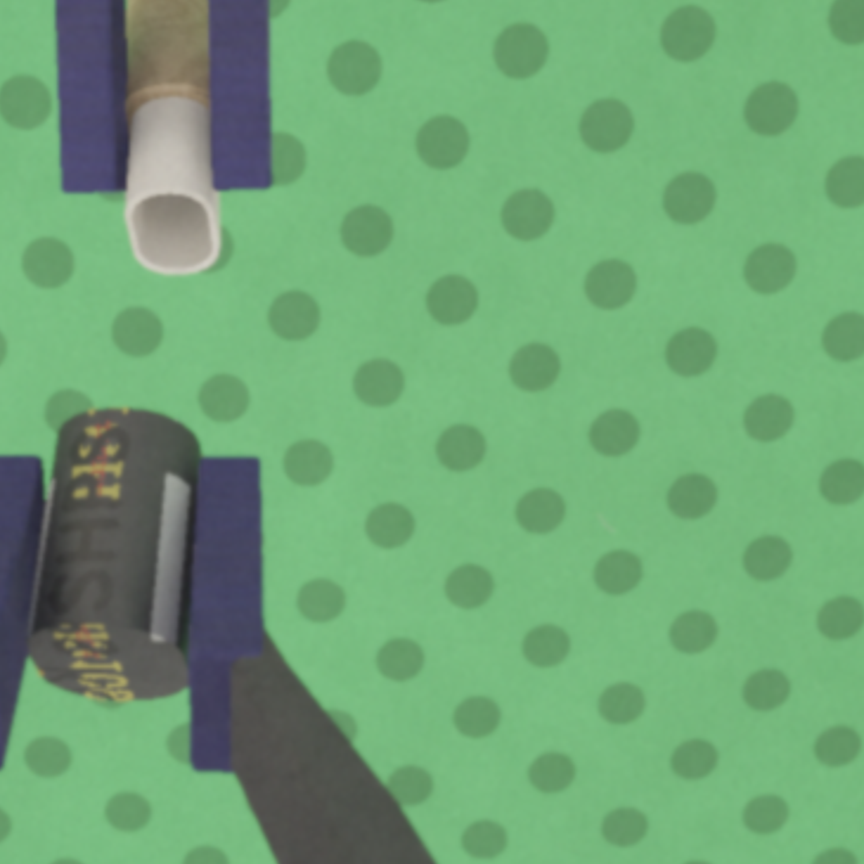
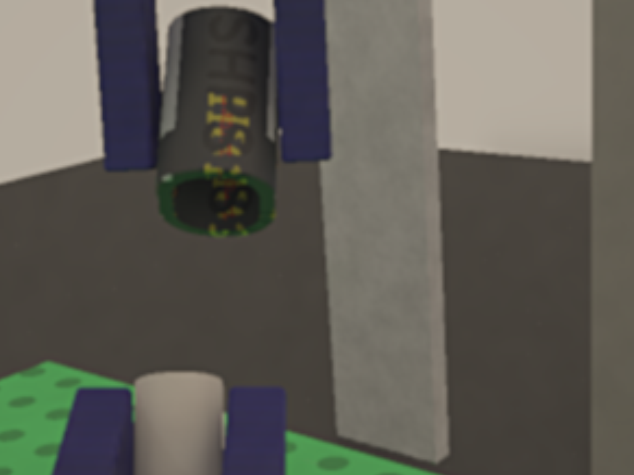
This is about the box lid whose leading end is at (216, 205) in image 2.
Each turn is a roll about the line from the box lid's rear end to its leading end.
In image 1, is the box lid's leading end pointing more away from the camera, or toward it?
Away

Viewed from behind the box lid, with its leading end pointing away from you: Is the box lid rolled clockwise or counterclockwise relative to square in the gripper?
Counterclockwise
